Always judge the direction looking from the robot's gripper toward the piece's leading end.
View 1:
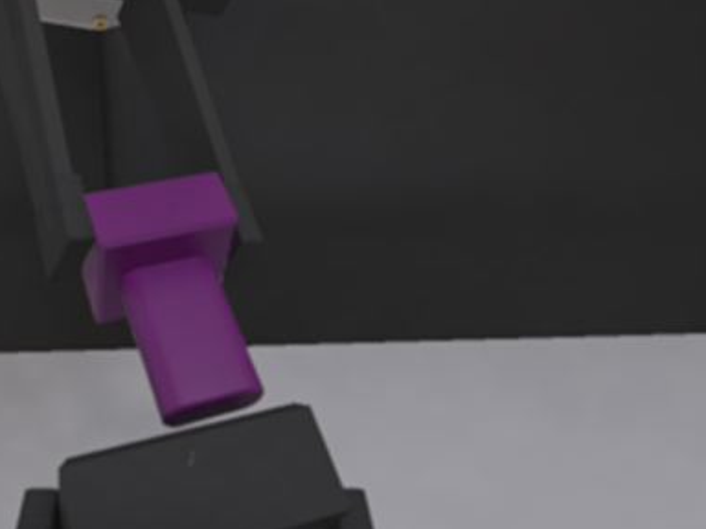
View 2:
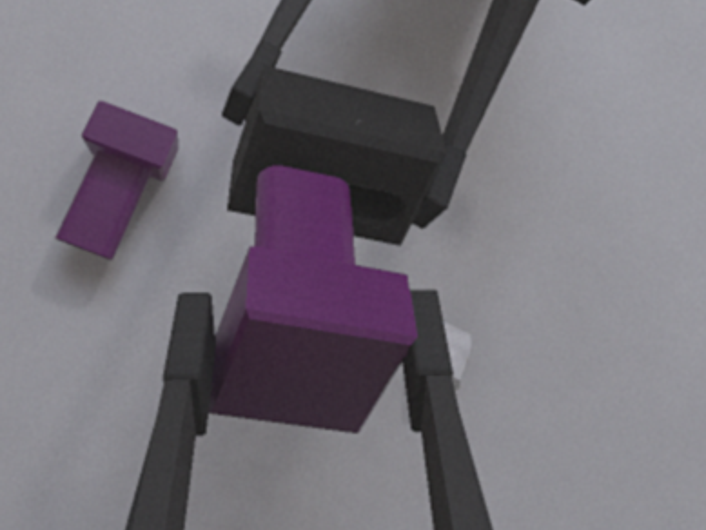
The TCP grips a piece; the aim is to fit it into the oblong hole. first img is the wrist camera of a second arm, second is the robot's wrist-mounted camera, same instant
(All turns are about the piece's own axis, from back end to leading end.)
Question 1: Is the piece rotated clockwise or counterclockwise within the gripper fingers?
Clockwise

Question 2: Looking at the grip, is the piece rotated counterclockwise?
No
